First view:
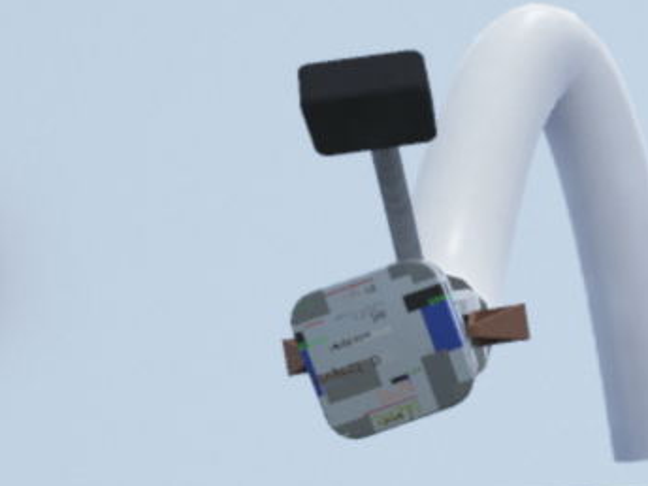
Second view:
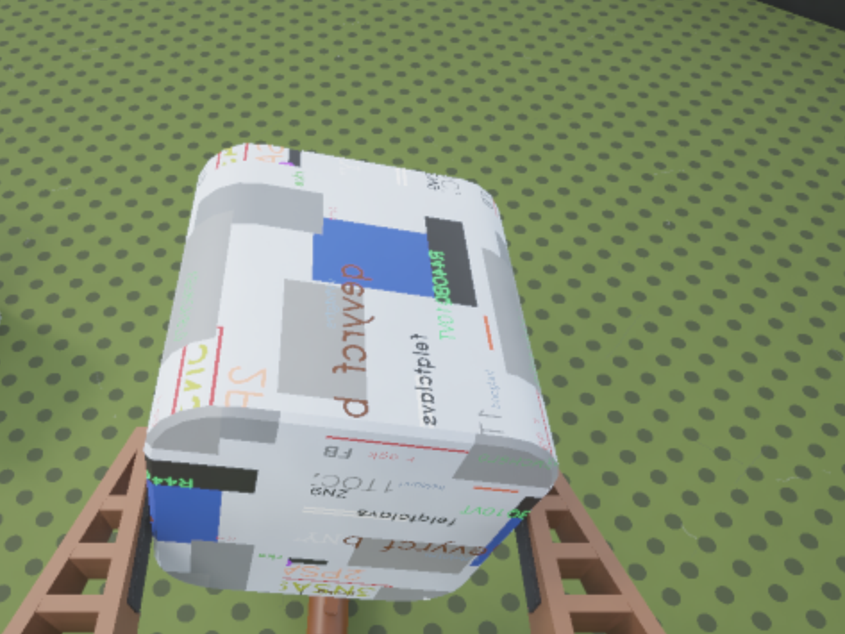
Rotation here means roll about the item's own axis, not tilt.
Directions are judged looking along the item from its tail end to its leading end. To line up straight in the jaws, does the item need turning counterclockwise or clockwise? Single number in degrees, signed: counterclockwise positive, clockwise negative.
11
